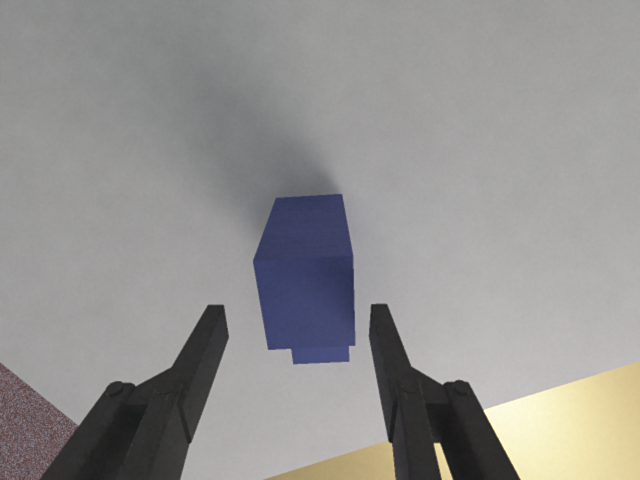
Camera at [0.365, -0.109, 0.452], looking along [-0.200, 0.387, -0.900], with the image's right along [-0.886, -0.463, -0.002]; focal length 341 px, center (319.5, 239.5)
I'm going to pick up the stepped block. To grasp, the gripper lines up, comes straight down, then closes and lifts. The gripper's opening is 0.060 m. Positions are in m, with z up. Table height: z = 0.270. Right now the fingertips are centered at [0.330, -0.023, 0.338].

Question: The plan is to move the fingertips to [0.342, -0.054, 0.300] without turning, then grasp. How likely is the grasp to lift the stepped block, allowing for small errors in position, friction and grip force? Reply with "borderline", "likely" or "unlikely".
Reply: likely

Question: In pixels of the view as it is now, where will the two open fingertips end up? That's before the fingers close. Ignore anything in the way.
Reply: [247, 215] and [373, 214]

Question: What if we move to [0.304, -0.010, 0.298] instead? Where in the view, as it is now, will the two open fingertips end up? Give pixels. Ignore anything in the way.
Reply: [280, 308] and [388, 307]

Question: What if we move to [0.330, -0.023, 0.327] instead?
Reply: [232, 305] and [366, 304]

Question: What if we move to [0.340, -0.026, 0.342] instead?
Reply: [205, 313] and [354, 312]

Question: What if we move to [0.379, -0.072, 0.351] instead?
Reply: [123, 174] and [323, 172]
